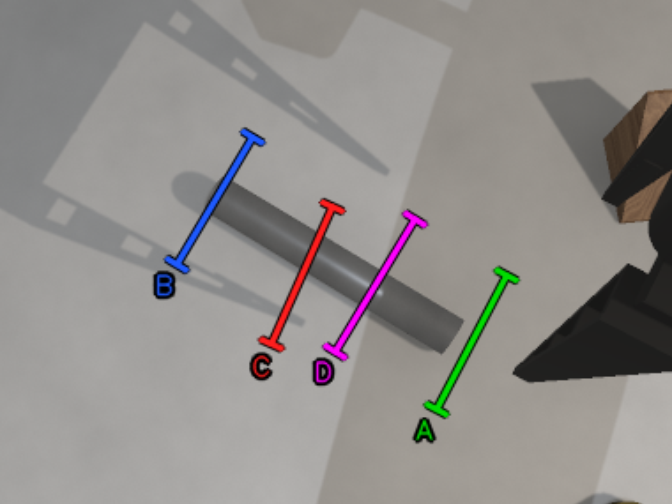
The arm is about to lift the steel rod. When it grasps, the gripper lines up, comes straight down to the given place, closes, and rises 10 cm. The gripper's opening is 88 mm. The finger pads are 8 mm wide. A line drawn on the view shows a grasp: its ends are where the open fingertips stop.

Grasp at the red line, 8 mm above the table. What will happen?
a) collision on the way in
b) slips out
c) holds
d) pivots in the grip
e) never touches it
c
